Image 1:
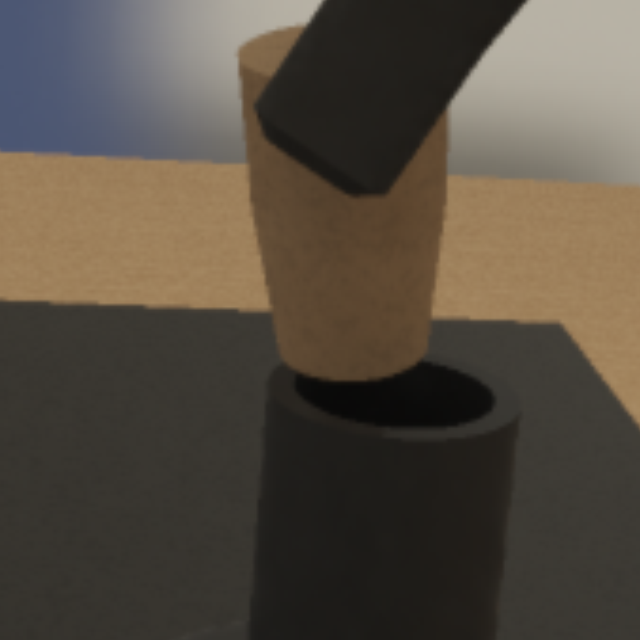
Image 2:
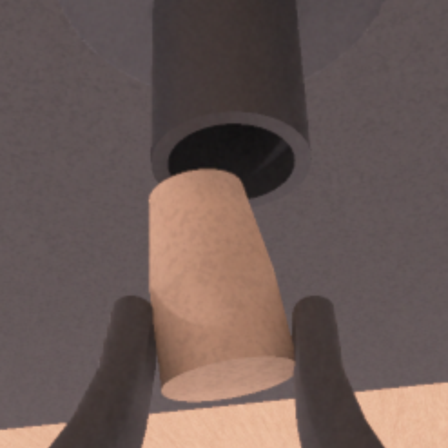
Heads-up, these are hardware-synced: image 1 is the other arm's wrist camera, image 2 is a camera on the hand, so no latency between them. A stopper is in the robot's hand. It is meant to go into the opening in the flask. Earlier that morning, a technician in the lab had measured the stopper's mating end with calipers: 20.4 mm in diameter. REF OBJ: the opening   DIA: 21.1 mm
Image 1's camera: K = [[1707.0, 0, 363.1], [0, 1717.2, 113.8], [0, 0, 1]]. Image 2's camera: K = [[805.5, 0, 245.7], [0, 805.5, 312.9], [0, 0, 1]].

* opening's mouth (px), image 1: (394, 390)
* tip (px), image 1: (353, 346)
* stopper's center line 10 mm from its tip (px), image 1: (350, 260)
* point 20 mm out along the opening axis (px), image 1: (411, 203)
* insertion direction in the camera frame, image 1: [-0.09, 0.98, 0.19]
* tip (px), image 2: (196, 194)
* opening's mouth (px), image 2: (231, 165)
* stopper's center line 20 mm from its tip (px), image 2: (216, 303)
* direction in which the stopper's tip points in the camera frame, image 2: [-0.18, -0.92, 0.34]
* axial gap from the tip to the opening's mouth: 2 mm
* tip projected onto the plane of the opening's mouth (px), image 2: (195, 183)
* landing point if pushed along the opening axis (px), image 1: (351, 366)
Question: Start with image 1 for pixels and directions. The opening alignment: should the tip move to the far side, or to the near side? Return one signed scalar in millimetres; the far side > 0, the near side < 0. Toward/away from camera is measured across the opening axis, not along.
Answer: -6
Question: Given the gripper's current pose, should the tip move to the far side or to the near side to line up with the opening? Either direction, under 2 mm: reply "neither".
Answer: near side
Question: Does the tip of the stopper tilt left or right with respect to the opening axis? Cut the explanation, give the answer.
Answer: right
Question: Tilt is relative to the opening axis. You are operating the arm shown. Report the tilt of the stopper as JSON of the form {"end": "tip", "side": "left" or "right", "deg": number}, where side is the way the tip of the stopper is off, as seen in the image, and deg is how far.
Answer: {"end": "tip", "side": "right", "deg": 6.0}
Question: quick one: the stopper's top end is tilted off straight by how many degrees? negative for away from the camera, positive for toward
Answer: +8.0°
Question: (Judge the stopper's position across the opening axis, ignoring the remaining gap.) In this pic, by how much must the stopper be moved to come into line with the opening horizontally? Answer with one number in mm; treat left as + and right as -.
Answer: -5 mm
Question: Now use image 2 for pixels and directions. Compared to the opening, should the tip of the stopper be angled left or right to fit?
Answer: Right.
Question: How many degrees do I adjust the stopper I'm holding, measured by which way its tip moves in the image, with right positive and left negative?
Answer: 8.2°
